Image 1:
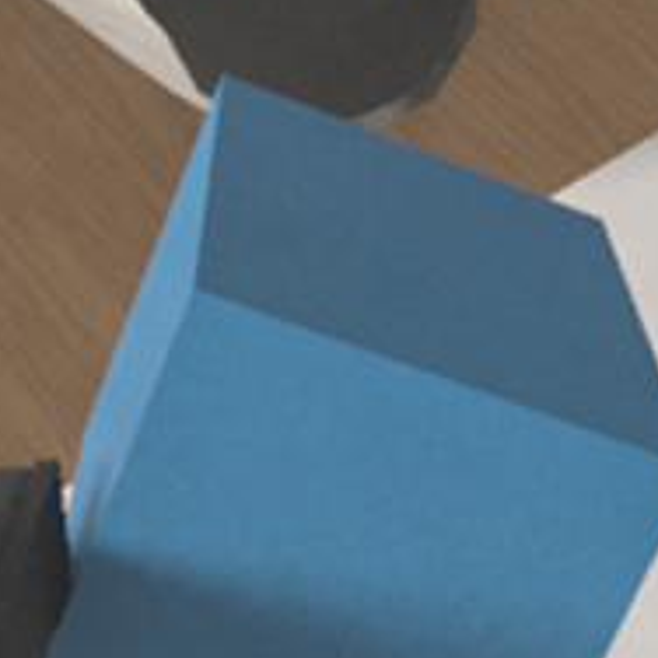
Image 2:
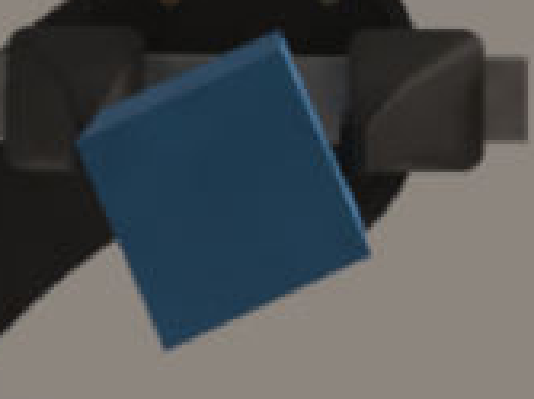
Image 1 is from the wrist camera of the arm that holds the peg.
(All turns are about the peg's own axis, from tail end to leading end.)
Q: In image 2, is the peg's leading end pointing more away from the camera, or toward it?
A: toward
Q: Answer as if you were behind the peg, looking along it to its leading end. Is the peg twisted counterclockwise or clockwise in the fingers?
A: clockwise
